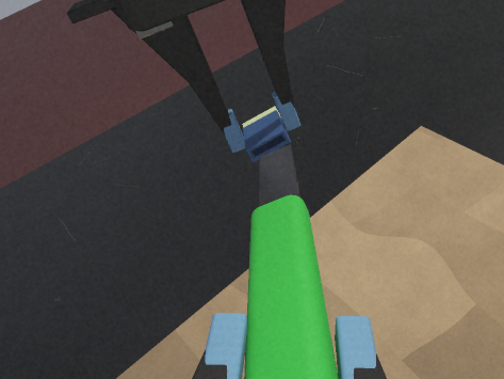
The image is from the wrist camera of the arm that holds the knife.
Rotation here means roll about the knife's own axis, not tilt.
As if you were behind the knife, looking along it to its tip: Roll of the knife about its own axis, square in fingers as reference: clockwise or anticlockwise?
Anticlockwise
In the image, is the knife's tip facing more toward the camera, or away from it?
Away
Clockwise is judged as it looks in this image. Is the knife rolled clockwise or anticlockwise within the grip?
Anticlockwise
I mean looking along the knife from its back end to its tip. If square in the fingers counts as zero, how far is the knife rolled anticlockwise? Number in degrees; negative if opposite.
23
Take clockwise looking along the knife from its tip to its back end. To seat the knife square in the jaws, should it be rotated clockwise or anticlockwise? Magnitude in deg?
Anticlockwise, 23°
